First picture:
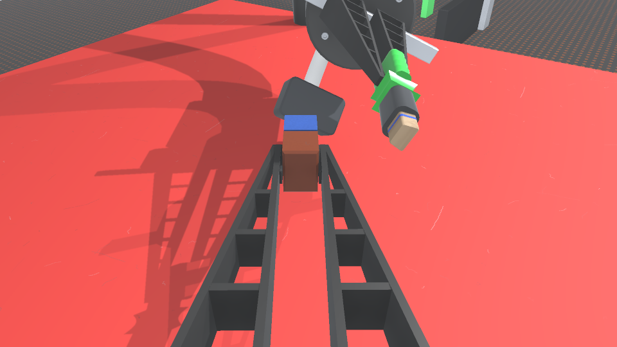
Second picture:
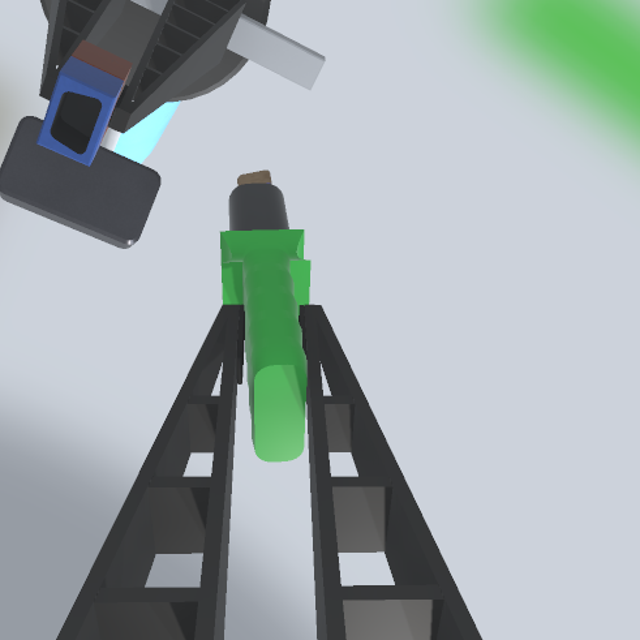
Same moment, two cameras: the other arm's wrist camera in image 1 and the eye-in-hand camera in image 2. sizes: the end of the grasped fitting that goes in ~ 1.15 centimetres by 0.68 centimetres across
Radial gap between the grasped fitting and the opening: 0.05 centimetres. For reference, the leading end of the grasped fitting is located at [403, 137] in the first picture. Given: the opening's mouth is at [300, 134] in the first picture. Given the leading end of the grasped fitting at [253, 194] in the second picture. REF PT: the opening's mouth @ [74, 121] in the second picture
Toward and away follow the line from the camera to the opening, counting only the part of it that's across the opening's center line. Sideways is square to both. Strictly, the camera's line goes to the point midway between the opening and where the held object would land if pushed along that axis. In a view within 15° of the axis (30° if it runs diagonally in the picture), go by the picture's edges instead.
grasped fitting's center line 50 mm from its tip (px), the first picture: [391, 81]
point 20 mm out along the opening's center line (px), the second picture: [52, 159]
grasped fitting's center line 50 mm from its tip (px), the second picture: [270, 338]
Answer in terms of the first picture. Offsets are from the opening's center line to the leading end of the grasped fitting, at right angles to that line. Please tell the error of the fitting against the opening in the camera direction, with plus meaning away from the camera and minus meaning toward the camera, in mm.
+11 mm
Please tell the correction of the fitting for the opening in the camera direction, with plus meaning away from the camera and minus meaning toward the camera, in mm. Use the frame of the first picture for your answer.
-11 mm
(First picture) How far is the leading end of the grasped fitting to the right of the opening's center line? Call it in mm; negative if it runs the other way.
36
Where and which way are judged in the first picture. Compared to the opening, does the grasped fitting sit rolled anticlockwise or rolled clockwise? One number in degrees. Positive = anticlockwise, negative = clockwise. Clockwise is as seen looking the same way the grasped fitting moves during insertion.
25
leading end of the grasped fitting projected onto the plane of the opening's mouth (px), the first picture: [404, 138]
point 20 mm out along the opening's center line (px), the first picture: [300, 109]
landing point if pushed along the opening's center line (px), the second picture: [254, 191]
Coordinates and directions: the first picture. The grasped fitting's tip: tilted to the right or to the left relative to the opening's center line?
left
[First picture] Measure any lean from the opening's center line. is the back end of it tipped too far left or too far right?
right
